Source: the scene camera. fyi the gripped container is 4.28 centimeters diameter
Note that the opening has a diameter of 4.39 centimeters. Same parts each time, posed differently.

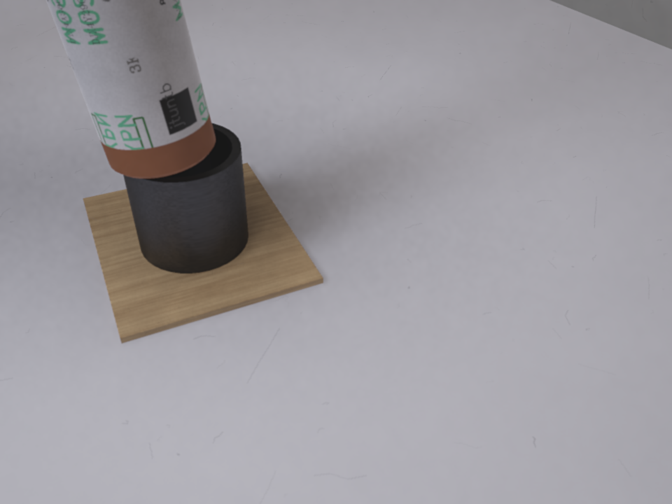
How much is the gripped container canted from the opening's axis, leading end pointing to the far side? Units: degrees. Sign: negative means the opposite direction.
-4
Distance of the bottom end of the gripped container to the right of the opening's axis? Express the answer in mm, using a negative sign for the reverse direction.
-7.1
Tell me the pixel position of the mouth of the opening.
(181, 149)
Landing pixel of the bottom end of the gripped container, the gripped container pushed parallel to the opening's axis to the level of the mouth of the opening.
(167, 170)
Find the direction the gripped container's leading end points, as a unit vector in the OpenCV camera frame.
[0.10, 0.78, 0.62]

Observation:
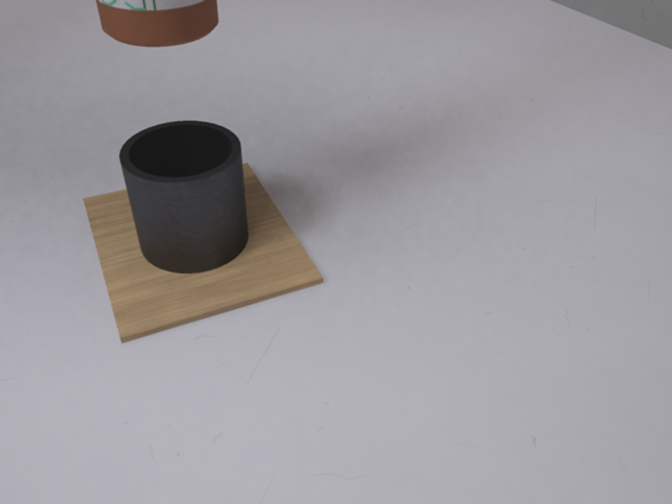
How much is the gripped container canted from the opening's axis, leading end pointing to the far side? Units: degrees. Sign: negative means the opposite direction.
0
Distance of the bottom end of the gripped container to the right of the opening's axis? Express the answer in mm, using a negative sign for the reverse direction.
0.0
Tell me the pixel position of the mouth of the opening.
(181, 149)
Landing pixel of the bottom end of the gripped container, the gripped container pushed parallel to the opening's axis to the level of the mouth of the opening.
(181, 149)
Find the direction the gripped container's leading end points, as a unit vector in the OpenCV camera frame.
[-0.03, 0.76, 0.65]

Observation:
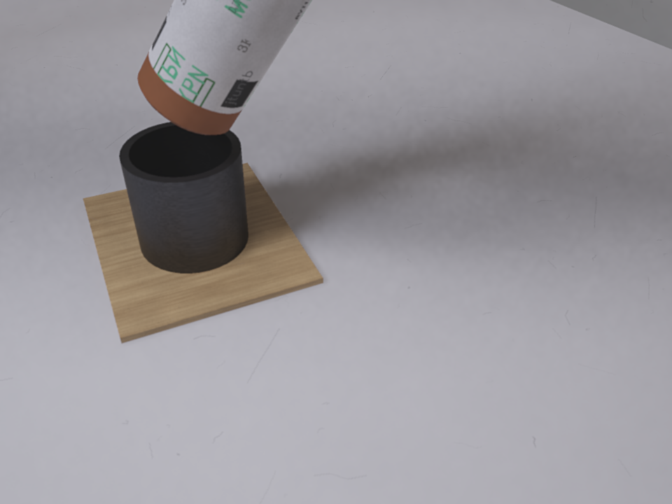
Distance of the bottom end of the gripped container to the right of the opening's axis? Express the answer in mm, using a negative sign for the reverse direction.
4.5
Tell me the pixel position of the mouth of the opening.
(181, 149)
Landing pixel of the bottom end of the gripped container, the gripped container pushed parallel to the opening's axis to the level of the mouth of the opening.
(190, 141)
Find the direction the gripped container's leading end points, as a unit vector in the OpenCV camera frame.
[-0.56, 0.63, 0.53]

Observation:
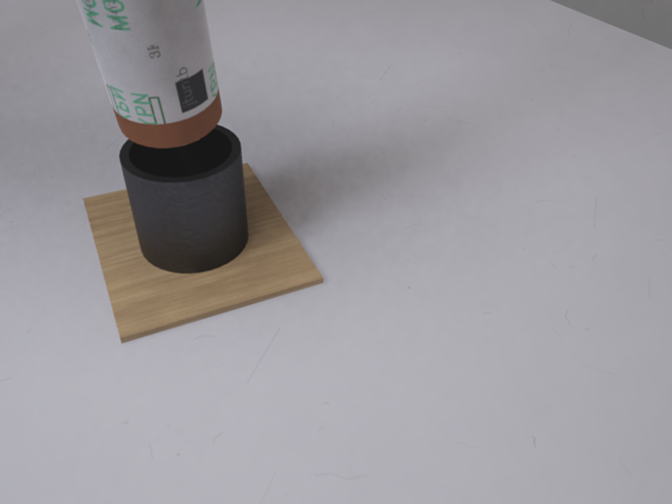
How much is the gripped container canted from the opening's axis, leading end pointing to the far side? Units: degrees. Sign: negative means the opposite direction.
9
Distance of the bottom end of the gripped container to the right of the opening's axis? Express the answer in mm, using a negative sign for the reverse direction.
-1.8
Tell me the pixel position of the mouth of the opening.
(181, 149)
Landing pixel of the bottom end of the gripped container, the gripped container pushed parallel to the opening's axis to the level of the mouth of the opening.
(176, 147)
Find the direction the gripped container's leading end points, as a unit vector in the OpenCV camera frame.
[0.00, 0.65, 0.76]

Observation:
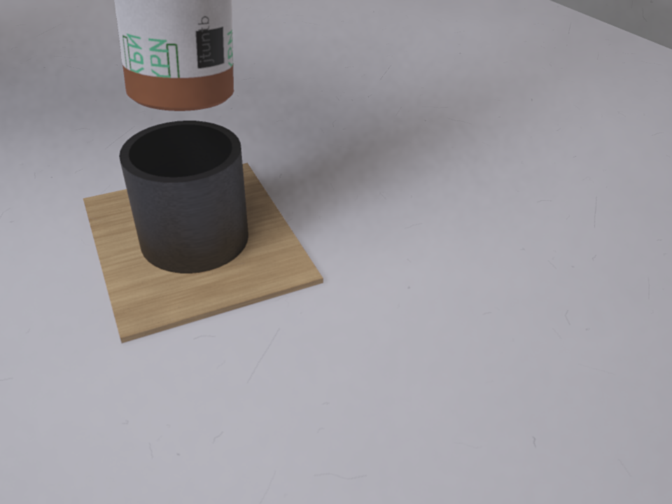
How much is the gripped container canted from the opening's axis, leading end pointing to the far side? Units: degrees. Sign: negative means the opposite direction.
-7
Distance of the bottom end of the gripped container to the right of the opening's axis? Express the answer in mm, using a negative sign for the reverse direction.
3.4
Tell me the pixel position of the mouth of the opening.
(181, 149)
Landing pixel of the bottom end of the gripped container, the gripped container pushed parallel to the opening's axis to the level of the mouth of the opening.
(188, 147)
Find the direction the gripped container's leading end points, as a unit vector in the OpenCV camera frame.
[-0.06, 0.84, 0.54]
